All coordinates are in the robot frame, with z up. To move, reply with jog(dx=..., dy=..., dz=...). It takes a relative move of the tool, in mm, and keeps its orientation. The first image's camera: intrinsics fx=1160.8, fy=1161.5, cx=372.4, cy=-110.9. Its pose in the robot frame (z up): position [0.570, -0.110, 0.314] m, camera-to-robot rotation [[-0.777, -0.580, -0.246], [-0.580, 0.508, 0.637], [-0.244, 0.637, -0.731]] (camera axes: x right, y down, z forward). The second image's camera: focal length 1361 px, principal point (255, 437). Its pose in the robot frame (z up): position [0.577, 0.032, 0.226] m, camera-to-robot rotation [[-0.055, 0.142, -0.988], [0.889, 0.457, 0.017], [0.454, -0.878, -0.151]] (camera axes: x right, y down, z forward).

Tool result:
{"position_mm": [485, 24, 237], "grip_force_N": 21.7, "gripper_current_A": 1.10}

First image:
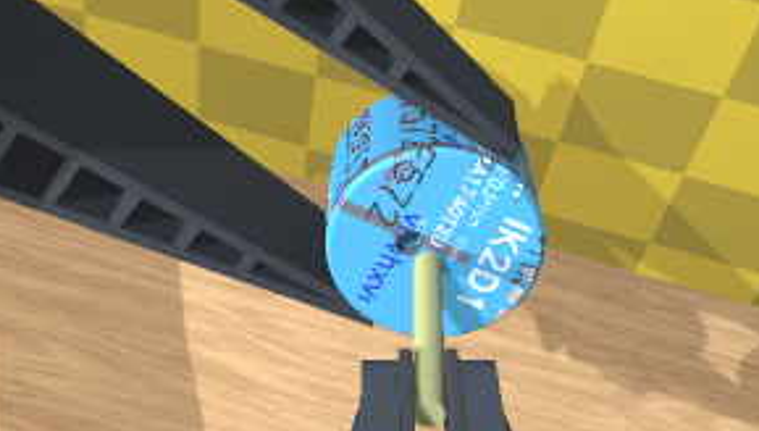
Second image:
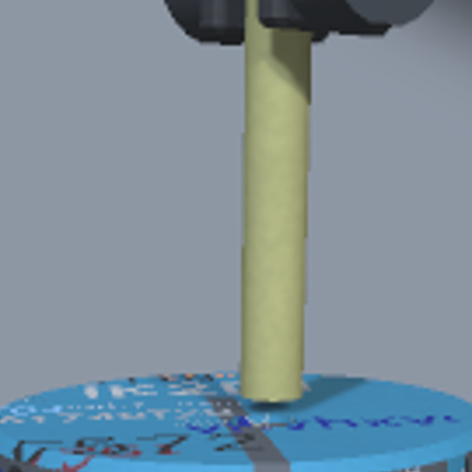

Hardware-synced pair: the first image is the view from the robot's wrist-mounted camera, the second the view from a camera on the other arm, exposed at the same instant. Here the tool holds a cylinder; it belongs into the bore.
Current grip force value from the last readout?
21.7 N
